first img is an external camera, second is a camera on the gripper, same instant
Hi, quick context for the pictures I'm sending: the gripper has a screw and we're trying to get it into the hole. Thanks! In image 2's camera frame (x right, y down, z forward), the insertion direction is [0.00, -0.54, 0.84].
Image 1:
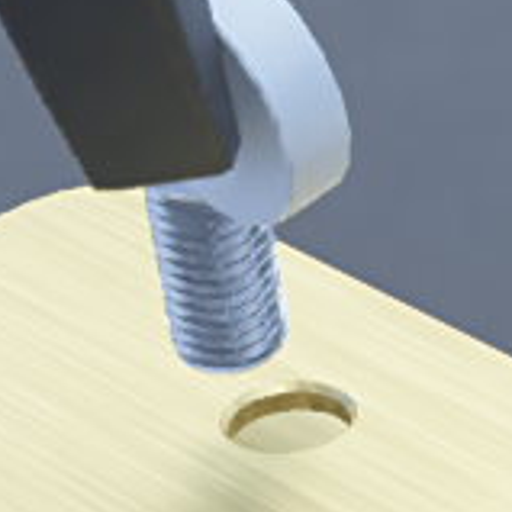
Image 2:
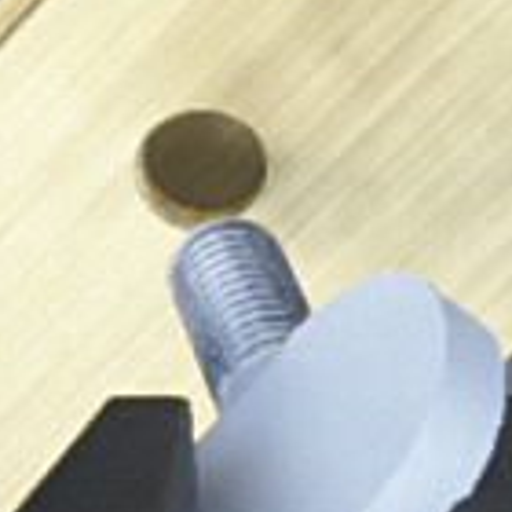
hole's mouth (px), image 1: (288, 416)
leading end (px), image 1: (230, 336)
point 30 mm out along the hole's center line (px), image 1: (253, 100)
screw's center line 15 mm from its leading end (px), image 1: (208, 206)
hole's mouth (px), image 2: (203, 172)
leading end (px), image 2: (225, 268)
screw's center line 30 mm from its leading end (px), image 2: (312, 472)
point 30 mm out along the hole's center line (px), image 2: (176, 370)
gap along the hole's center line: 0.0093 m
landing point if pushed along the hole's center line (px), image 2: (232, 212)
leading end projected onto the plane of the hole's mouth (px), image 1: (241, 431)
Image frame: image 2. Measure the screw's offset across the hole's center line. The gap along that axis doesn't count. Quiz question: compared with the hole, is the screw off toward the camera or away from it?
Away from it
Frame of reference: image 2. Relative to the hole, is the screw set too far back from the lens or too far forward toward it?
Too far back from the lens, 3.3 mm.
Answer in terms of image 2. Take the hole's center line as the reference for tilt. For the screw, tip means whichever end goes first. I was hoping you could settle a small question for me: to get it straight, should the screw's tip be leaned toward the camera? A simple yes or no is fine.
Yes
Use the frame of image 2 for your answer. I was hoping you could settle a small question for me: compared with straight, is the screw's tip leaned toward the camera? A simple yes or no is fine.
No
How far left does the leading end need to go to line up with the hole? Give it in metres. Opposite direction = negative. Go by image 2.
0.0027
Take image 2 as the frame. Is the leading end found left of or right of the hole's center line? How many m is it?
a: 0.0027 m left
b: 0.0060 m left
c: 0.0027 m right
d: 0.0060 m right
c
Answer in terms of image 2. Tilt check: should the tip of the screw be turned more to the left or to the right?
right
